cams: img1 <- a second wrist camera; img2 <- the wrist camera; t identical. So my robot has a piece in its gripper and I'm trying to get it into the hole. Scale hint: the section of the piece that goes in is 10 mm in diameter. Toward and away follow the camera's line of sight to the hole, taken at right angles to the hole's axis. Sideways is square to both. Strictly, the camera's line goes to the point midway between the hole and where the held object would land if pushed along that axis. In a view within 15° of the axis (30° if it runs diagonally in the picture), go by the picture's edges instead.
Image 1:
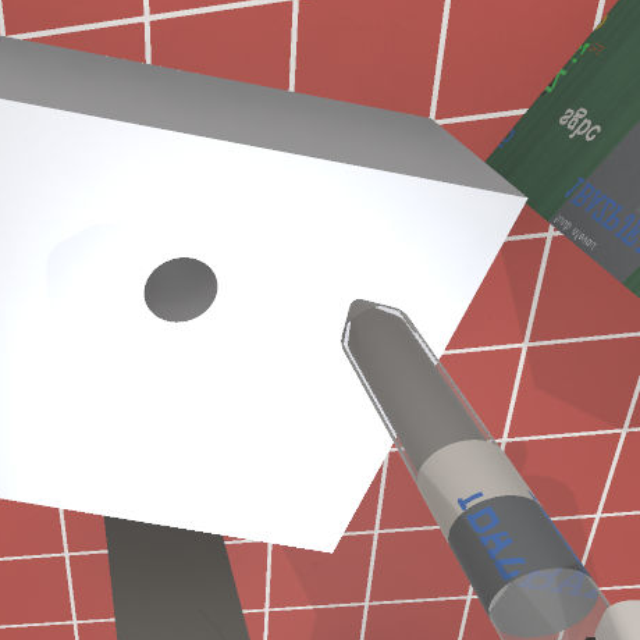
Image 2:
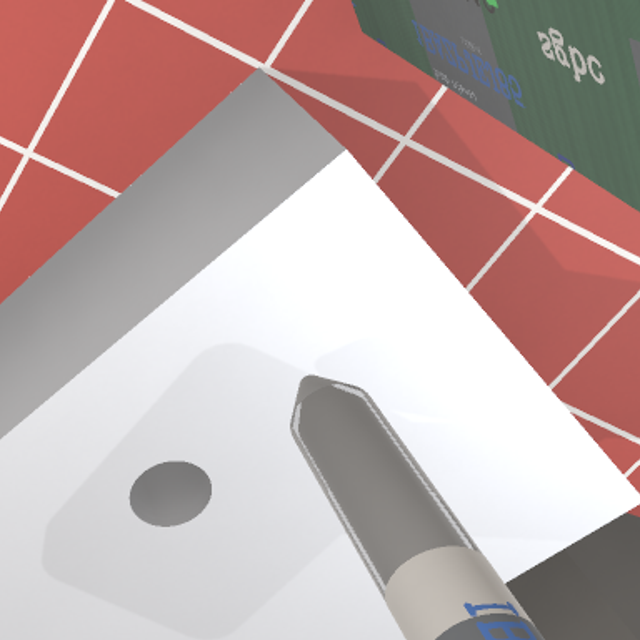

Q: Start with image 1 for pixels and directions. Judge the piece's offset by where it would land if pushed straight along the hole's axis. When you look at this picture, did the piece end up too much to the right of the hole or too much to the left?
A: right
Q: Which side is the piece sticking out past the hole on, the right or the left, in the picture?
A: right
